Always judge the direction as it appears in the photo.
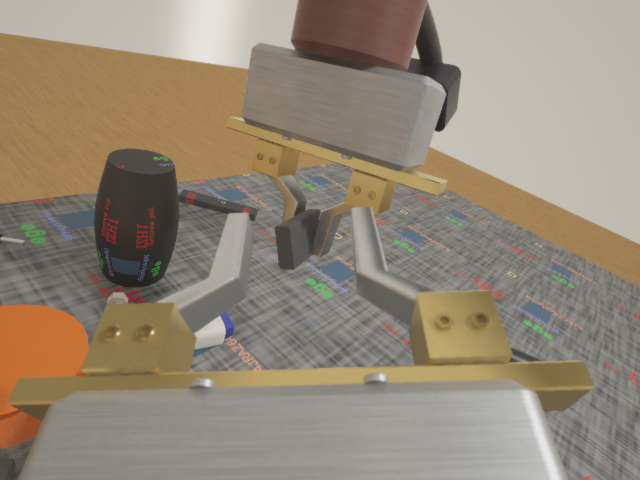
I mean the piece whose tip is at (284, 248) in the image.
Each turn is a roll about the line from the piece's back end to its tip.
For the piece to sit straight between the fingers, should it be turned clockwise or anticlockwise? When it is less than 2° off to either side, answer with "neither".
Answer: Clockwise

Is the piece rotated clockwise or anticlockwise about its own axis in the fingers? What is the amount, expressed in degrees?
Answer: 17.8° anticlockwise

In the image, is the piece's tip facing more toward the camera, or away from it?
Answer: Toward
